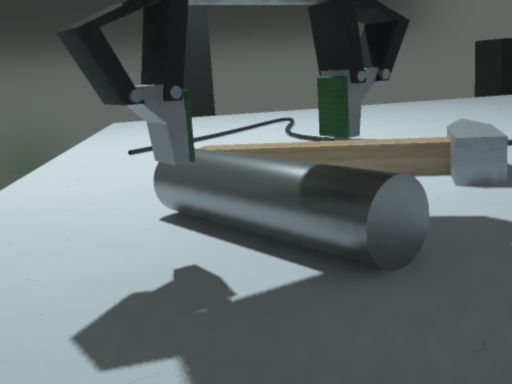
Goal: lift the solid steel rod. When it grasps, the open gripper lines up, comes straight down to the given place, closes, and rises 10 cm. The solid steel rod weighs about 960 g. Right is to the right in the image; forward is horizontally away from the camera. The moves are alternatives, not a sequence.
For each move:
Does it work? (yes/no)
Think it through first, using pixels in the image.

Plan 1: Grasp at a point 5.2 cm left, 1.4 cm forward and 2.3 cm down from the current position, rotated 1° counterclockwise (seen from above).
Open fingertips: [70, 217] and [221, 187]
Their height above the table: 1.5 cm
Way in: a finger hits the solid steel rod at [229, 152].
Answer: no

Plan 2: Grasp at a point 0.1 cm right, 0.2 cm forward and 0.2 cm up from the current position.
Open fingertips: [186, 153] and [332, 131]
Their height above the table: 4.0 cm
Way in: clear.
Between the pads: nothing. They close 0.7 cm short of it.
Answer: no

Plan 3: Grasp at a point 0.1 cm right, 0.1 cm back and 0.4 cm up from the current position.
Open fingertips: [185, 149] and [333, 128]
Their height above the table: 4.2 cm
Way in: clear.
Between the pads: nothing. They close 0.8 cm short of it.
Answer: no
